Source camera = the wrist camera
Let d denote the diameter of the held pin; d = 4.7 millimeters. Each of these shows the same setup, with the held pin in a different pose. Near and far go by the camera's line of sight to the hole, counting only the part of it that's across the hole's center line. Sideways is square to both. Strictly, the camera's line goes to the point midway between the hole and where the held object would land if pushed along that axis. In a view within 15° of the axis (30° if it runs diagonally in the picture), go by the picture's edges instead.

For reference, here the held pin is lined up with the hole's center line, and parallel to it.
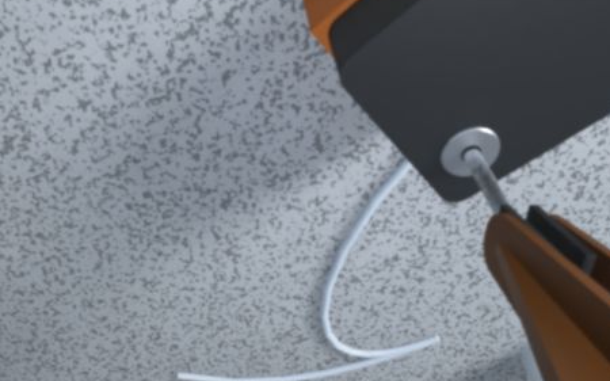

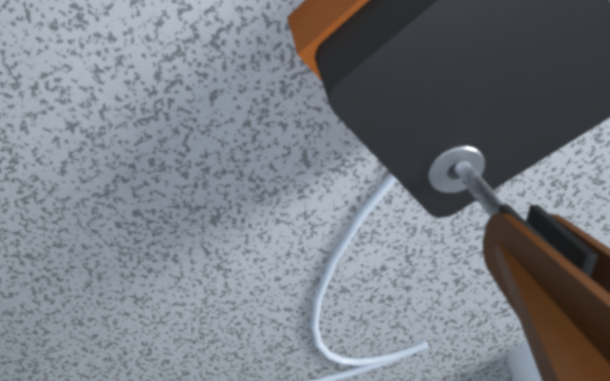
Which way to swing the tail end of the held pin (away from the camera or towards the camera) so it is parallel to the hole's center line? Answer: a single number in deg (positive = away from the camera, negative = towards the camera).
6

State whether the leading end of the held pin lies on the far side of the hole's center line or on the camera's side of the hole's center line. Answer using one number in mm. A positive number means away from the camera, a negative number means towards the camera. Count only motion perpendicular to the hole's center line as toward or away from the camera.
-1.4
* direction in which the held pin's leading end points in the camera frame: [-0.03, -0.55, 0.83]
